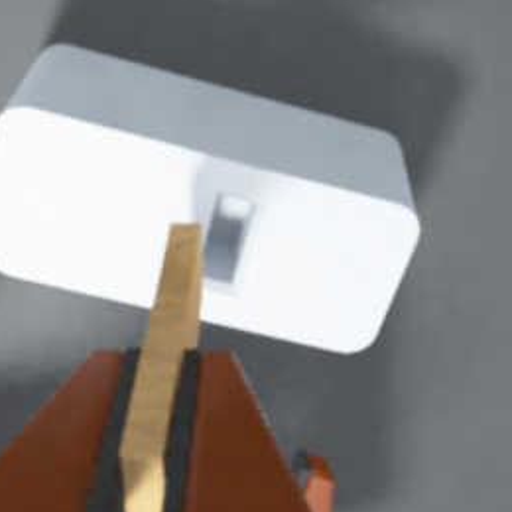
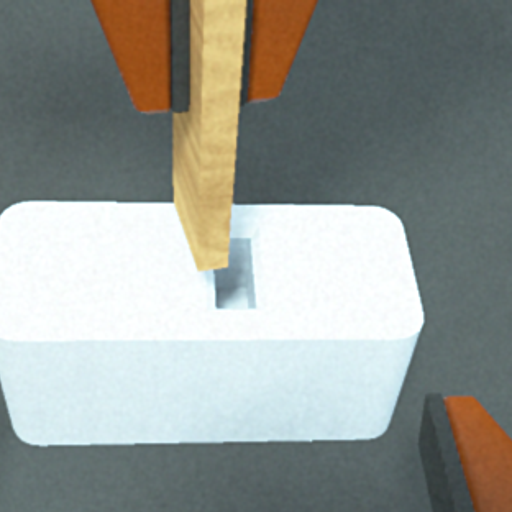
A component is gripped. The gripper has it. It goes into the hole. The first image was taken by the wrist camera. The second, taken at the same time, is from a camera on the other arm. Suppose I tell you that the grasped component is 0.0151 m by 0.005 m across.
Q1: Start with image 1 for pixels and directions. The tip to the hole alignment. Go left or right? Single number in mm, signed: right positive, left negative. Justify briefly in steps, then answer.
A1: Tip at [187, 260], hole at [225, 245]
Gap along the axis ≈ 7.1 mm
Pushed straight in, it lands at [191, 238]
Its miss has a component of 34.7 px left
Scale that way ≈ 5.82 px/mm
Offset = 34.7 / 5.82 = 6.0 mm
Final answer: 6.0

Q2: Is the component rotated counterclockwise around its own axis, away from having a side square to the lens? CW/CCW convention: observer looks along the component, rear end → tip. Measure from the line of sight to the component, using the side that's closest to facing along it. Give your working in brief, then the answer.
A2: Across its tip, its midline runs from [172, 259] to [202, 260]
Square to the camera, that would run from [172, 257] to [202, 263]
So it's rolled about 10° counterclockwise
Final answer: Yes

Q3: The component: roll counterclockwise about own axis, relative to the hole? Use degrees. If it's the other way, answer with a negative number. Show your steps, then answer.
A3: Across its tip, its midline runs from [172, 259] to [202, 260]
Matched to the hole, that would run from [172, 256] to [202, 263]
So it's rolled about 14° counterclockwise
Final answer: 14

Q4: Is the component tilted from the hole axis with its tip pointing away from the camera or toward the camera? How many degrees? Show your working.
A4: If it were straight, the component would be seen about 32° from end-on
It's seen about 35° from end-on
Its rear end leans 35 - 32 = 3° away from the camera, so its tip points toward the camera
Final answer: Toward, 3°
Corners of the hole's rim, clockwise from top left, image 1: [216, 198], [257, 208], [232, 289], [194, 280]
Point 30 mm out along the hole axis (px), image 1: [213, 350]
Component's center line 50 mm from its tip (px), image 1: [145, 493]
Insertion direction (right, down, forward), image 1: [0.01, -0.61, 0.79]
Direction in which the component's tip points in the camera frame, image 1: [0.03, -0.65, 0.76]
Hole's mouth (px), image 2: [234, 266]
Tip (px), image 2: [200, 236]
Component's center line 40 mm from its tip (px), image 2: [206, 17]
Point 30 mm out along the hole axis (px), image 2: [244, 119]
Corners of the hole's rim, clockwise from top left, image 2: [212, 231], [251, 231], [257, 303], [215, 303]
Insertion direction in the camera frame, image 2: [-0.09, 0.59, 0.80]
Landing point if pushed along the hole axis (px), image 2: [199, 267]
